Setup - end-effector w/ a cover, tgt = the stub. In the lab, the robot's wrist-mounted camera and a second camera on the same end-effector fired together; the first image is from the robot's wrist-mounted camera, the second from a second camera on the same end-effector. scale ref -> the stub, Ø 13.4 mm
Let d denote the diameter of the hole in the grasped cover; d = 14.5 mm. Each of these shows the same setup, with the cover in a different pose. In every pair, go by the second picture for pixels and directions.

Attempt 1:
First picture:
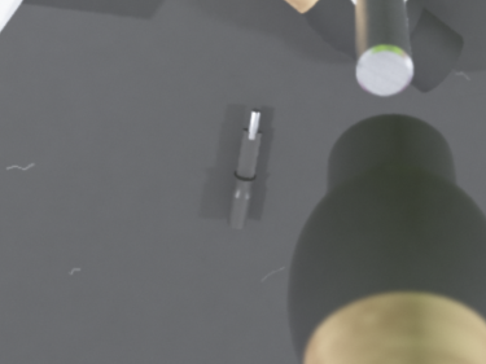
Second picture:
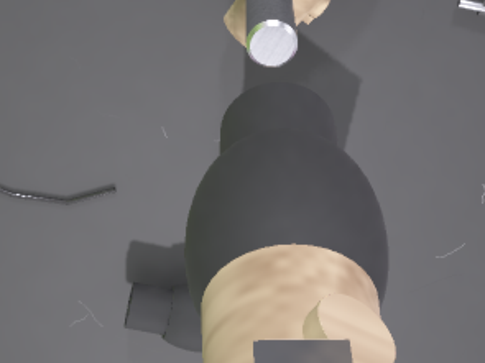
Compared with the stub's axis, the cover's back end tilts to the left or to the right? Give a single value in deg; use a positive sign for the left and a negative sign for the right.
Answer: 0.0
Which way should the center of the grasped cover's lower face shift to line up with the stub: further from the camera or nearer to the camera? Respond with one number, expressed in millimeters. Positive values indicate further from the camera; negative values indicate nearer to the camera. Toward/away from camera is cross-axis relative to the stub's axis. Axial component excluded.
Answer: 0.0

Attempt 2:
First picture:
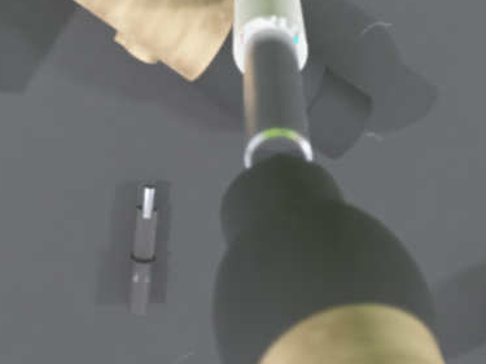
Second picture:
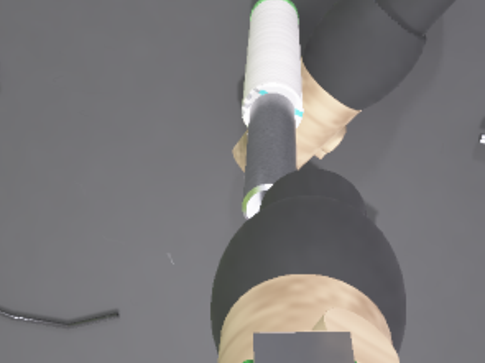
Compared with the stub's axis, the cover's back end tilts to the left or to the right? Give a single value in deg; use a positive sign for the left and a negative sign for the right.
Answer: 3.1

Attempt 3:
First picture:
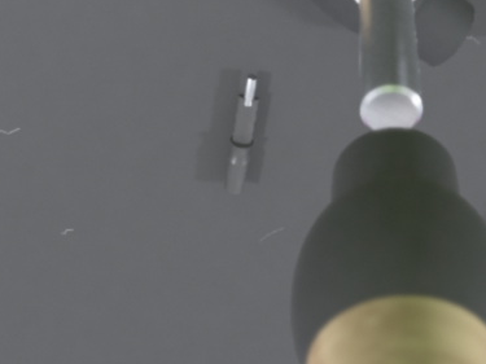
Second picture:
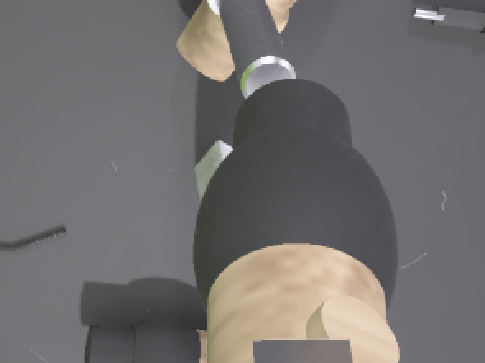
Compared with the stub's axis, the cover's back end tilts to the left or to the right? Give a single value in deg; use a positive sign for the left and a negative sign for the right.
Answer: 10.0

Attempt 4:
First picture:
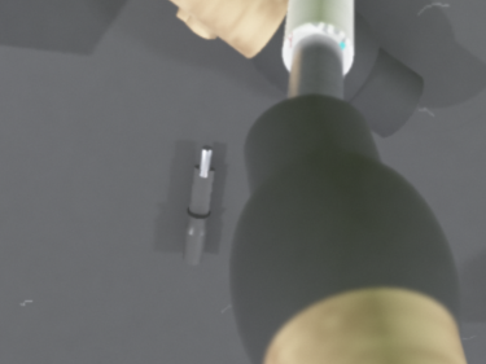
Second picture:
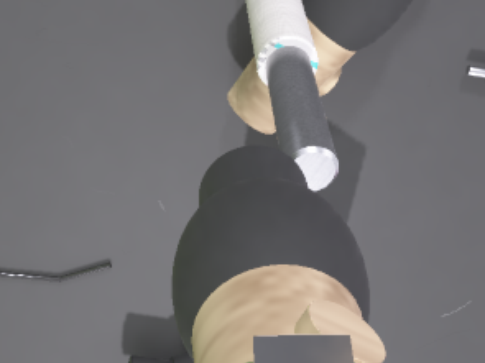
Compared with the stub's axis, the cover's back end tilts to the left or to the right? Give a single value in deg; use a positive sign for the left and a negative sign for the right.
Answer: -1.9
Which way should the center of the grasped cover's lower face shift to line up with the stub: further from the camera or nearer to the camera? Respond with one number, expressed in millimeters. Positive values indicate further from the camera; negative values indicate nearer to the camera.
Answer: 2.6

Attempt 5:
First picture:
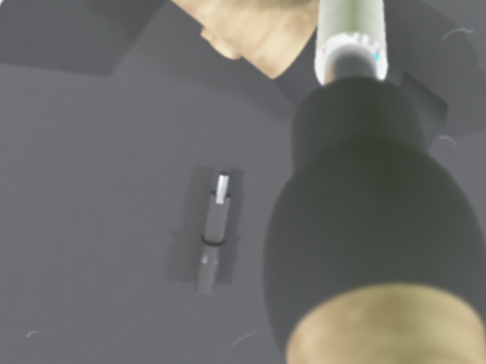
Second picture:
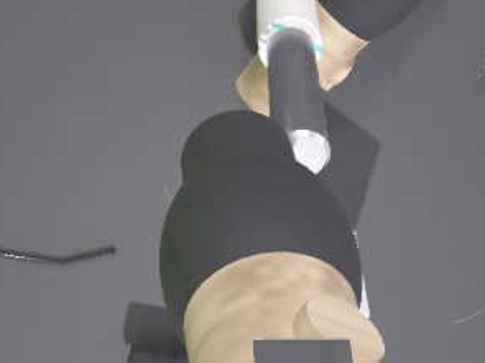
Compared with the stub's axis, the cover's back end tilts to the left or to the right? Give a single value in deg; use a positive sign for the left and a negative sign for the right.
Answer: -6.5
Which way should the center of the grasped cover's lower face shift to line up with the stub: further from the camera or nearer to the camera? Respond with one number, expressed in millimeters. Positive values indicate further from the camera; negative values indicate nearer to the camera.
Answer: 1.8

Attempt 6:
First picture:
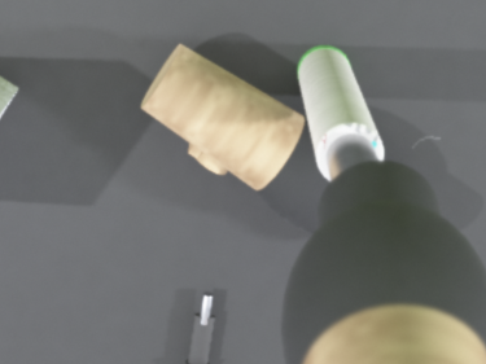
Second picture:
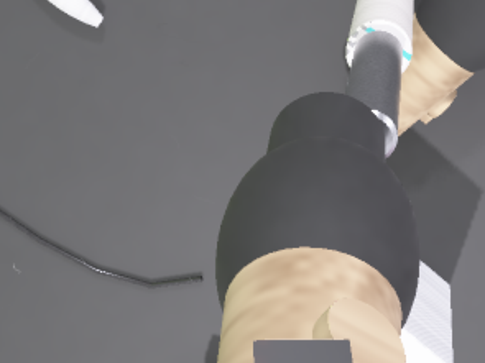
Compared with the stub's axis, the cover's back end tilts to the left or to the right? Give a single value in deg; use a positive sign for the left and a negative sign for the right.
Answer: -3.9
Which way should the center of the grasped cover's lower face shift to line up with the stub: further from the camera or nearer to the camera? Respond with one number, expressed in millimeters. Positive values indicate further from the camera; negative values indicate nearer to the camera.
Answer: -1.3
